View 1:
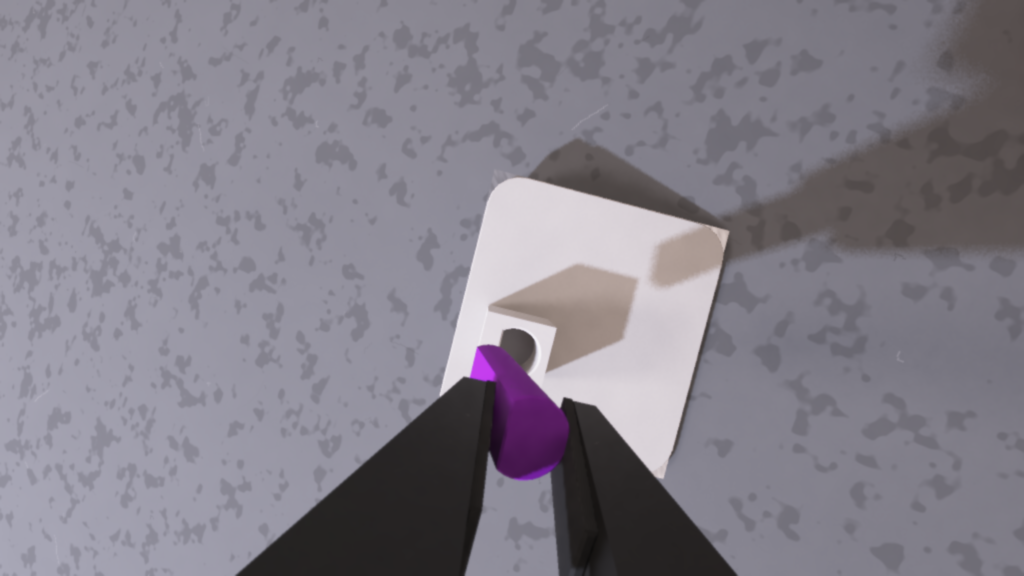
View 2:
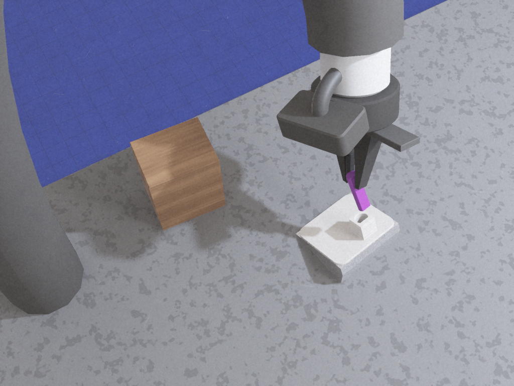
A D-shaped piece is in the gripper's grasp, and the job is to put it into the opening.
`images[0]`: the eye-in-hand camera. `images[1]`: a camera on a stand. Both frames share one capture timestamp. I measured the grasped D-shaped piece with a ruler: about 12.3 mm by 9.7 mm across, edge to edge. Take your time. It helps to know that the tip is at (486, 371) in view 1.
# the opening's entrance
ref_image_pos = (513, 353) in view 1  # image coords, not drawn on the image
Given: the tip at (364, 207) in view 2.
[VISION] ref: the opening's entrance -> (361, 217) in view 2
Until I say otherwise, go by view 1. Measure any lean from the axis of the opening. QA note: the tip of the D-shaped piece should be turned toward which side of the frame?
Right
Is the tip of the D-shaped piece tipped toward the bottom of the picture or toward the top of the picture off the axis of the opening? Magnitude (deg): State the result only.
Up, 0.9°
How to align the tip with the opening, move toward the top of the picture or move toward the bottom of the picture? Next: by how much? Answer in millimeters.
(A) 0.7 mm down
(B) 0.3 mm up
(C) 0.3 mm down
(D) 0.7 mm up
D
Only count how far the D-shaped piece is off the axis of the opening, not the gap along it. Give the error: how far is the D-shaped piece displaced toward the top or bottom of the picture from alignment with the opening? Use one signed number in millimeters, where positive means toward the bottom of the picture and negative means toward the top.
+0.7 mm
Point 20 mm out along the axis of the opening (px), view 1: (517, 371)
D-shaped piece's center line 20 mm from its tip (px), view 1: (502, 397)
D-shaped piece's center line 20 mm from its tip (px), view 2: (358, 191)
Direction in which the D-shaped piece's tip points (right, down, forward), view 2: [0.37, 0.76, 0.53]
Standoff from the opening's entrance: 16.8 mm
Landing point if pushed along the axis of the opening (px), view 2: (367, 219)
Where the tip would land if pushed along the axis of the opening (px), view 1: (487, 357)
